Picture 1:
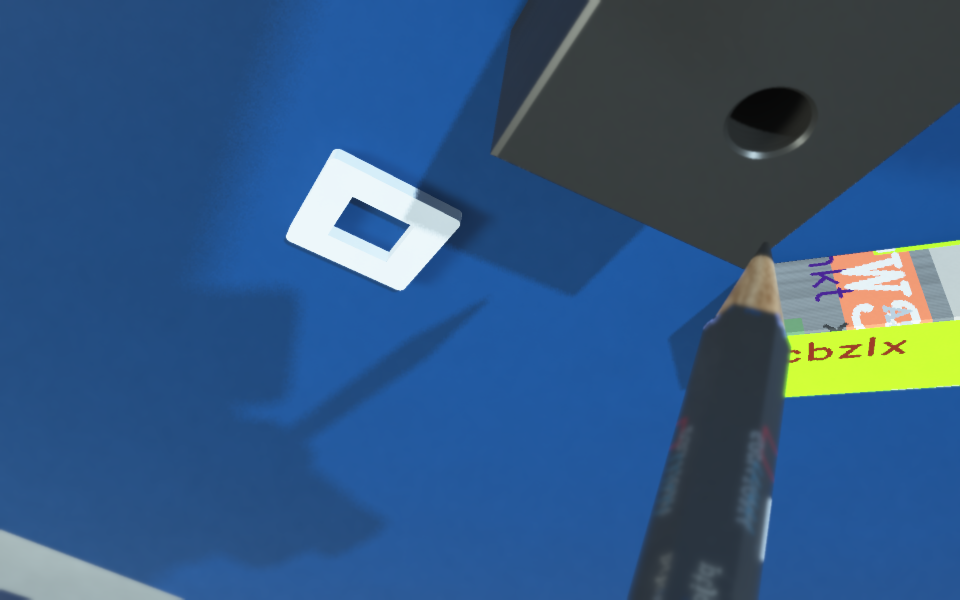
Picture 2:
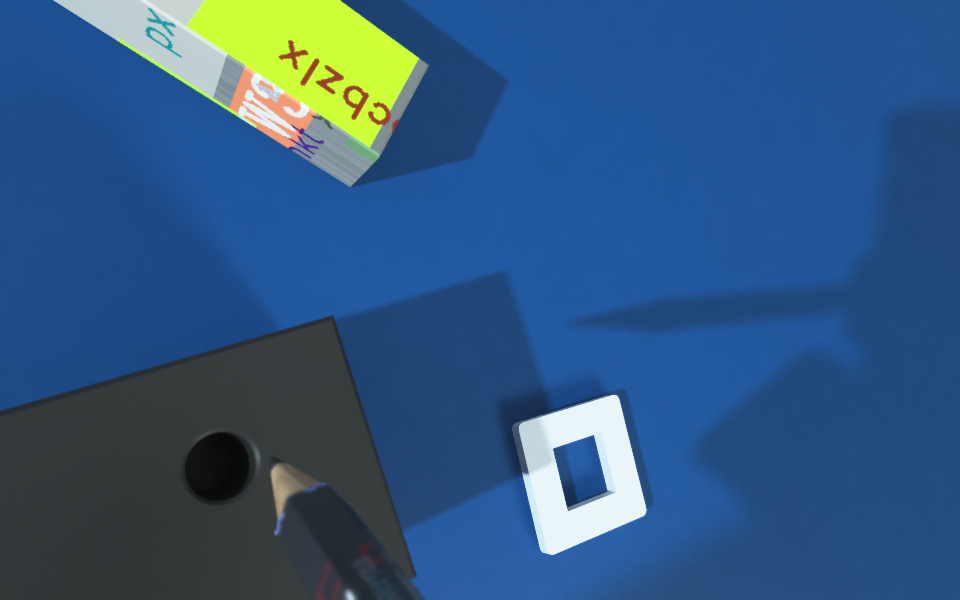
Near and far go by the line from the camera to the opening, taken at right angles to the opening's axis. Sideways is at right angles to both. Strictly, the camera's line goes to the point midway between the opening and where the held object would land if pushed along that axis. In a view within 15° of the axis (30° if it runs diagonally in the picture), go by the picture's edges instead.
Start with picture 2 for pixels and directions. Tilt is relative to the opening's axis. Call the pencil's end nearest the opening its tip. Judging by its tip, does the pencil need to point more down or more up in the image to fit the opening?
down
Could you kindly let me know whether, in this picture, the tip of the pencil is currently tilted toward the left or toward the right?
The tip is tilted toward the left.
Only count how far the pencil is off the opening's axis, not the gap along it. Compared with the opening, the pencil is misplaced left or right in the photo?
Right
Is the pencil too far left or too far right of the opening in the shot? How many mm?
Right, 4.6 mm
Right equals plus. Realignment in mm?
-4.6 mm
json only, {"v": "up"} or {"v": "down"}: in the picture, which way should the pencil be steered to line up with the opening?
{"v": "down"}
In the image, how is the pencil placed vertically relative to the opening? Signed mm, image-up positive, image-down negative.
+1.7 mm
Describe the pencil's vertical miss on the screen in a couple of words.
Too far up
